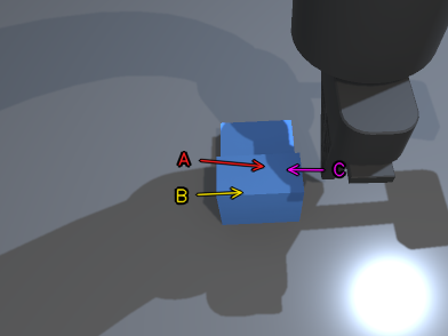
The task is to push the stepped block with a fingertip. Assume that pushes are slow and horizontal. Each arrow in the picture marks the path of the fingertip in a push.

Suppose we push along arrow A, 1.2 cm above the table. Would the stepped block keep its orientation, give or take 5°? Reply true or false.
false
